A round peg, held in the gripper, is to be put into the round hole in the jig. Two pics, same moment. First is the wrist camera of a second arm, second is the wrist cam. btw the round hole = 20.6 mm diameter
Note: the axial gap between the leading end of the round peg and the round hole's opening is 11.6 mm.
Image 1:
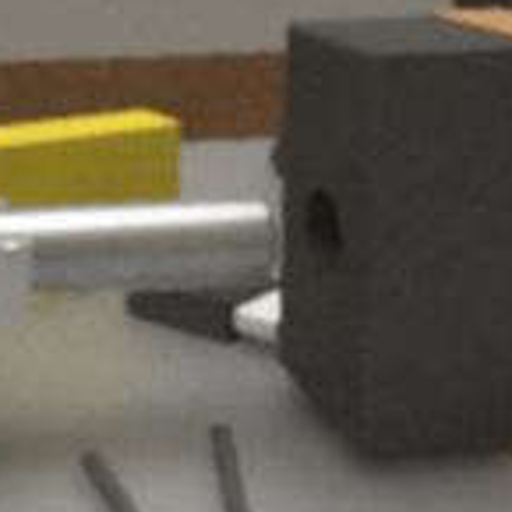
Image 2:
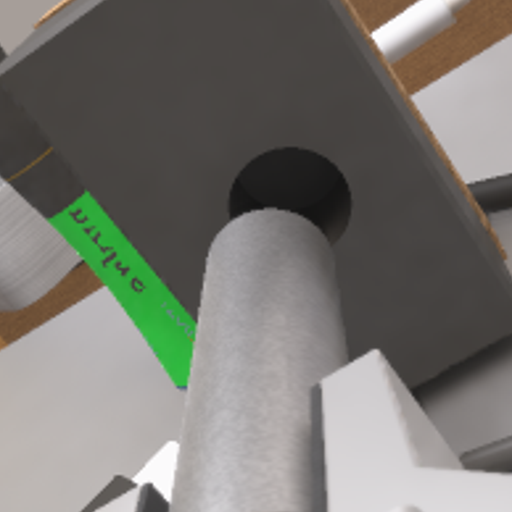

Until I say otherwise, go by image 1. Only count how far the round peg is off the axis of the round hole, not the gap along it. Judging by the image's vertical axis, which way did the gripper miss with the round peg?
Down
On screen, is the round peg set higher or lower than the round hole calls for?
lower
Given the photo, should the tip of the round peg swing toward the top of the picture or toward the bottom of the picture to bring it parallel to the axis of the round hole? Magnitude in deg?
Up, 1°
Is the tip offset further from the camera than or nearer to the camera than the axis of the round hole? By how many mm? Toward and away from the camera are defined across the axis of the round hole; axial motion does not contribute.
Further, 6.2 mm
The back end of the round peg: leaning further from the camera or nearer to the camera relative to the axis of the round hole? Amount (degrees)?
Nearer, 1°
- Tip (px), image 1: (264, 239)
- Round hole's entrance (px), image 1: (322, 232)
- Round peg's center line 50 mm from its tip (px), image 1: (52, 250)
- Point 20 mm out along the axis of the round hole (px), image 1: (237, 238)
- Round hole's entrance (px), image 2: (290, 206)
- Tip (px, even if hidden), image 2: (270, 264)
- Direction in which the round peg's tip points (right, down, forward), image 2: [-0.02, -0.43, 0.90]
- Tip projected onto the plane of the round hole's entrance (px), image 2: (271, 235)
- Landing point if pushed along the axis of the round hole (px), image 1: (312, 236)
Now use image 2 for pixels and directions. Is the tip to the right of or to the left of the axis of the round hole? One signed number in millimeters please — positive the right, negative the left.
-3.3
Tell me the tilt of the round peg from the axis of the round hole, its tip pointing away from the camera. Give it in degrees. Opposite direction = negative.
+1
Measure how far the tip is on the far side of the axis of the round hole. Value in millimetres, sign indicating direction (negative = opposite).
+5.3
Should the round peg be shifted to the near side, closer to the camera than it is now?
Yes
